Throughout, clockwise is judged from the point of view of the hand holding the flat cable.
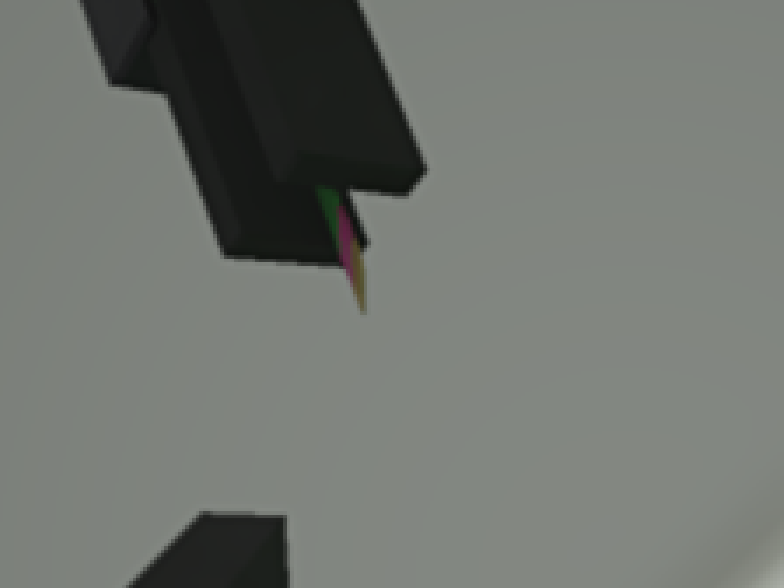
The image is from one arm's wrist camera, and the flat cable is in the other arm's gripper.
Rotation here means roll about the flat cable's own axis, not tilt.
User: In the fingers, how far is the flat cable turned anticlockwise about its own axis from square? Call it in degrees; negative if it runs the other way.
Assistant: -31

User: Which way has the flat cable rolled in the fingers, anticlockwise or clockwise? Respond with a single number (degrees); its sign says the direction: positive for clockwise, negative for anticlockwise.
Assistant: 31
